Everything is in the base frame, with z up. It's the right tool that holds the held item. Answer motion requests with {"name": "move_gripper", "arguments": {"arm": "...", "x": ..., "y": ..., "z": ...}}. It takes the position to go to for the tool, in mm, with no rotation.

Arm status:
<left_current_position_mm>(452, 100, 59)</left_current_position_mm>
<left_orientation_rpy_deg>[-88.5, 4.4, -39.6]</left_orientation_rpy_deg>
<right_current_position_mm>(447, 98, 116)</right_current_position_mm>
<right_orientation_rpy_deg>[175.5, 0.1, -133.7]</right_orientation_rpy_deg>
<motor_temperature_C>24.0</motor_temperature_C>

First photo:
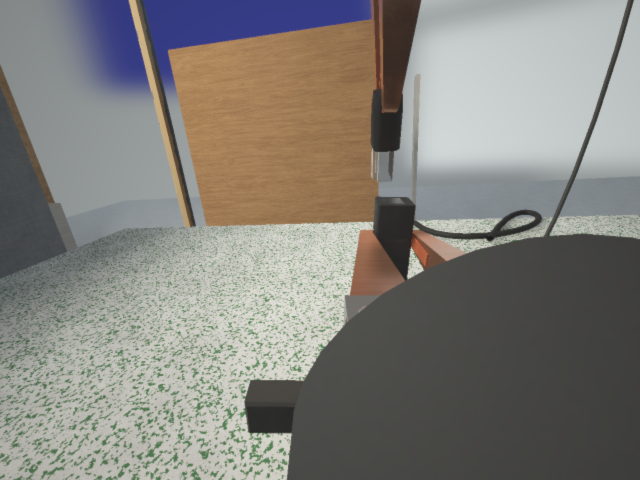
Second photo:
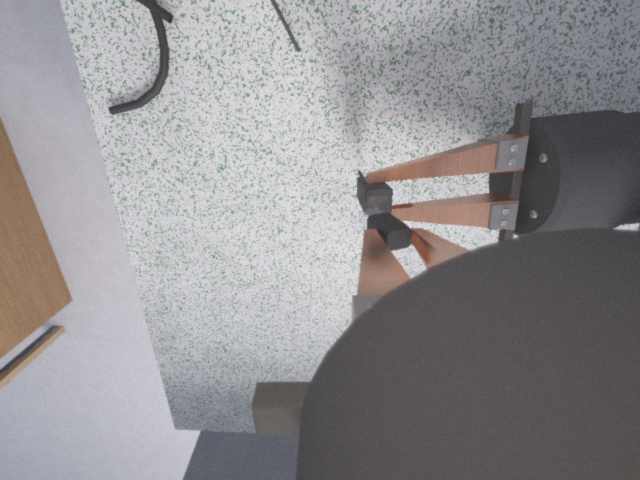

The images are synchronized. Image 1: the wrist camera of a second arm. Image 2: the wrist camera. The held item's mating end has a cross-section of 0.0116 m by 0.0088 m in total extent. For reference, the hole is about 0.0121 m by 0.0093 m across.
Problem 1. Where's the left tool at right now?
(452, 100, 59)
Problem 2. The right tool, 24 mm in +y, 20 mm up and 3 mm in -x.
{"name": "move_gripper", "arguments": {"arm": "right", "x": 444, "y": 122, "z": 136}}
